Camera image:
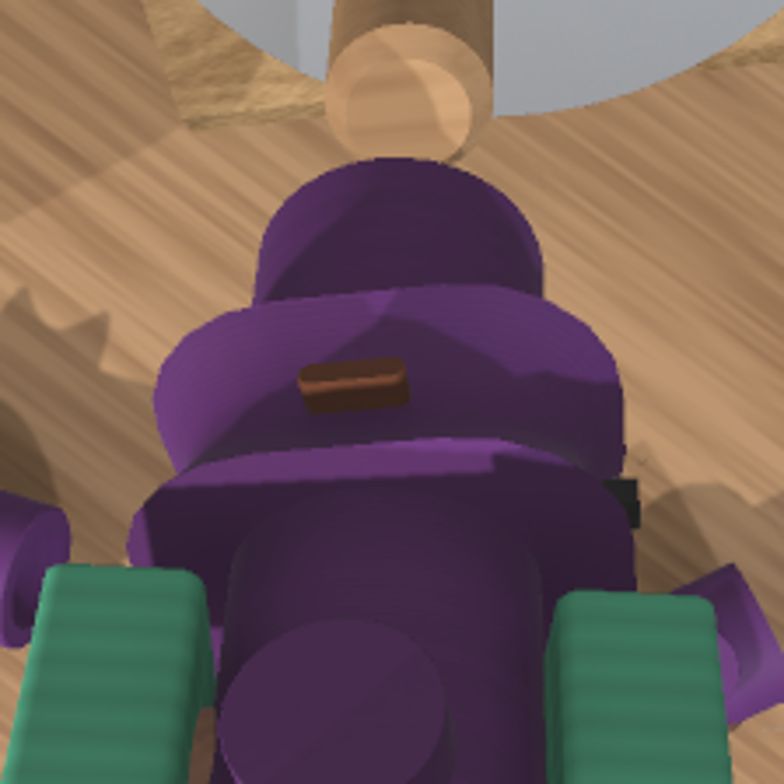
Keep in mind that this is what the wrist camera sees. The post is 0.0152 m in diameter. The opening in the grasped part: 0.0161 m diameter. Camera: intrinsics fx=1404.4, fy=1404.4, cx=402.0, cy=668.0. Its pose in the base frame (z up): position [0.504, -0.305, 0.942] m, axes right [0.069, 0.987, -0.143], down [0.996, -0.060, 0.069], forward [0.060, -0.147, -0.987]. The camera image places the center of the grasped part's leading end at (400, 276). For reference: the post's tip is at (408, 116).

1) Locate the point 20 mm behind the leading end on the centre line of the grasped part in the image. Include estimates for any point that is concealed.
(391, 463)
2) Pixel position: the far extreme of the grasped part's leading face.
(395, 379)
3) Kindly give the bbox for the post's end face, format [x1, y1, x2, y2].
[345, 59, 471, 169]
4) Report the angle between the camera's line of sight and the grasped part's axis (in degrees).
41
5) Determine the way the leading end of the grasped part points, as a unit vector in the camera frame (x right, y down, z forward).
[0.03, -0.83, 0.55]
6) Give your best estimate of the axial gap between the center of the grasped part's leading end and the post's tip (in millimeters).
21
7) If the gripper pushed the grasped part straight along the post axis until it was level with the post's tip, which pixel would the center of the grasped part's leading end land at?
(408, 116)
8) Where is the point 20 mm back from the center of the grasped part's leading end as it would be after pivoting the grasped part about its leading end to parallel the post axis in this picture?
(391, 463)
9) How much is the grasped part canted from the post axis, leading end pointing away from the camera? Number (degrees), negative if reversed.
0
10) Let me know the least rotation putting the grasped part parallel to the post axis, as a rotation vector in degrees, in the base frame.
[0, 0, 0]
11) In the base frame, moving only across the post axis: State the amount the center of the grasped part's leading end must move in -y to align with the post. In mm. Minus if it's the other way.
0
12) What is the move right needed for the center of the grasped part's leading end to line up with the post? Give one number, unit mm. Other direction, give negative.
0
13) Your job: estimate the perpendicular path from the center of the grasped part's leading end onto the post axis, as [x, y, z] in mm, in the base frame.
[0.0, 0.0, 0.0]
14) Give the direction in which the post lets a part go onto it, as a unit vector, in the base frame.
[-0.79, 0.00, -0.61]
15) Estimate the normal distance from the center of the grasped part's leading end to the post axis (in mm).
0
